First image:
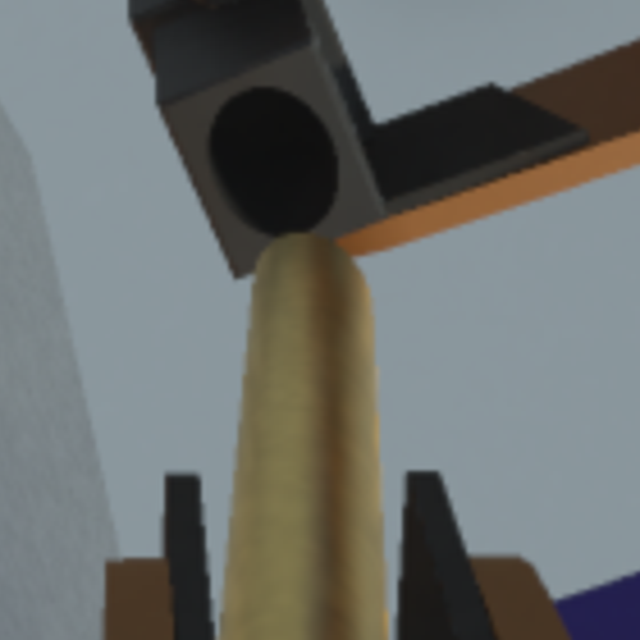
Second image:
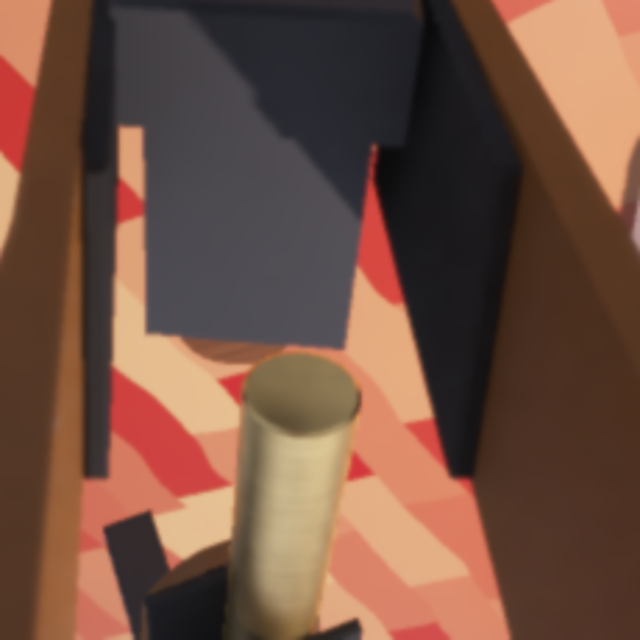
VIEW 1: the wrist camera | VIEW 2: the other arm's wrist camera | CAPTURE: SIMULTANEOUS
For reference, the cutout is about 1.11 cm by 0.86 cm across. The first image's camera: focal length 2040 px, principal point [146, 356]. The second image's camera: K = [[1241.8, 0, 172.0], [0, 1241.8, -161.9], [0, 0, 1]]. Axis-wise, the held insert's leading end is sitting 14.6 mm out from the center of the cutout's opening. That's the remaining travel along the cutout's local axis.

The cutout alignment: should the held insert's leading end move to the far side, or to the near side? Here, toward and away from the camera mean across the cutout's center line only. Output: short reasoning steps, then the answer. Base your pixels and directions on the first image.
The first image: tip at [312, 301], cutout at [273, 163]
The second image: tip at [301, 391], cutout at [247, 276]
Let g be the gap along the axis, d the offset away from the first image's camera, and s the offset to the right in the first image
s ≈ 0.6 mm
In the first image it looks 8.9 mm out along the axis: 0.29 g + 0.96 d - 0.01 s = 8.9
In the second image it looks 8.3 mm out along the axis: 0.59 g - 0.15 d + 0.79 s = 8.3
Solving: g = 14.5 mm, d = 4.9 mm
=> near side

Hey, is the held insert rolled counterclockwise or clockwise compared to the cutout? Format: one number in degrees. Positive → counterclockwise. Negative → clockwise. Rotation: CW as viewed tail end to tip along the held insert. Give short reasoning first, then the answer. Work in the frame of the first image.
Across its tip, its midline runs from [258, 318] to [367, 283]
Matched to the cutout, that would run from [259, 320] to [366, 281]
So it's rolled about 3° clockwise
=> -3

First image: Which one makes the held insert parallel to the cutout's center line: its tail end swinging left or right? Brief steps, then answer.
Tip at [312, 301]
30 mm back along its center line: [307, 534]
If it were straight, that would be at [361, 516]
The difference has a component of 57.2 px left
At about 20.54 px/mm, that's 57.2 / 20.54 = 2.8 mm
Its tail end leans asin(2.8 / 30) = 5° that way, so its tip points right
=> right

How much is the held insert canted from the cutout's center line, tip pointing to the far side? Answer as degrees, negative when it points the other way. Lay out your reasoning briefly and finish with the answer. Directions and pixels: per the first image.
If it were straight, the held insert would be seen about 21° from end-on
It's seen about 22° from end-on
Its tail end leans 22 - 21 = 1° to the far side, so its tip points to the near side
=> -1

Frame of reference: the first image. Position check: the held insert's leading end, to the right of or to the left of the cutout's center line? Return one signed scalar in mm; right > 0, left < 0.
0.6

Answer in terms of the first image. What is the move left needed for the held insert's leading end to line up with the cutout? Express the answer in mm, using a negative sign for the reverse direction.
0.6
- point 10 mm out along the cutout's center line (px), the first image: [283, 208]
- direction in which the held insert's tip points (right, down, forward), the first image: [0.08, -0.41, 0.91]
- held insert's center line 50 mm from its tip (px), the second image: [271, 619]
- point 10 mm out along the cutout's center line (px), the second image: [242, 356]
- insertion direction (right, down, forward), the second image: [0.00, -0.83, -0.56]
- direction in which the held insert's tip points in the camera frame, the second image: [0.00, -0.77, -0.64]
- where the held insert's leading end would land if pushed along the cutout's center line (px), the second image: [314, 277]
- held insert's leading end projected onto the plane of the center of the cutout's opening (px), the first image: [296, 227]

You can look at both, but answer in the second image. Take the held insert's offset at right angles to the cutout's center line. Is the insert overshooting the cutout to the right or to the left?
right
